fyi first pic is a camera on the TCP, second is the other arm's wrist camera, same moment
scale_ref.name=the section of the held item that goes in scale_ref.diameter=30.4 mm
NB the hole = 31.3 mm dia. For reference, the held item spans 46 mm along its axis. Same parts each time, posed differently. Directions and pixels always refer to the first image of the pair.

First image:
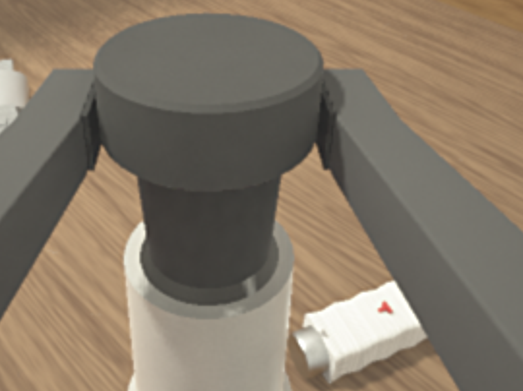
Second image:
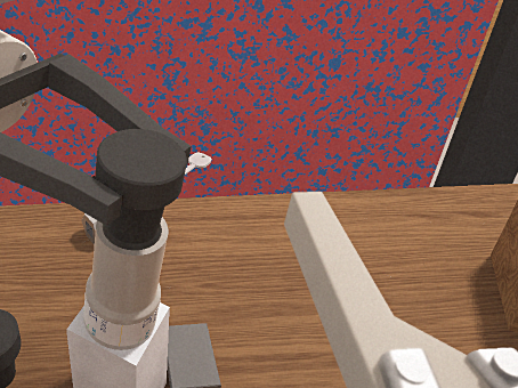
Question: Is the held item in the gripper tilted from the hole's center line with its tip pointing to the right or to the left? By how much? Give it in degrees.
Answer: 0 deg

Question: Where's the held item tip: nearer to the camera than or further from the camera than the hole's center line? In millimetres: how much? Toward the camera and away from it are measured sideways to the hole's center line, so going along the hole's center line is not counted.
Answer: 0.0 mm

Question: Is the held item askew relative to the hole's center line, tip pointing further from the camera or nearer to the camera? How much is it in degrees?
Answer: 0 deg
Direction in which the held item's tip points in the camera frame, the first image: [-0.02, 0.89, 0.46]

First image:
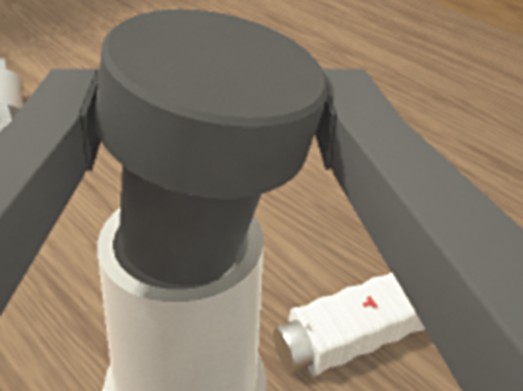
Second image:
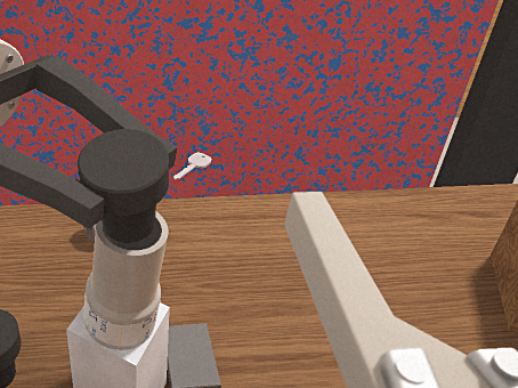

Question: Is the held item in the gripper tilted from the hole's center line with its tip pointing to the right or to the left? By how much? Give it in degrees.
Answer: 10 deg left

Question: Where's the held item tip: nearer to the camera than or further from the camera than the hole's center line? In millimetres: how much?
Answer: 2.5 mm nearer

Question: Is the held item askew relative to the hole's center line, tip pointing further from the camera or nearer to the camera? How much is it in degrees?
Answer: 4 deg further
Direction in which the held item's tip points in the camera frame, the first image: [-0.20, 0.85, 0.49]
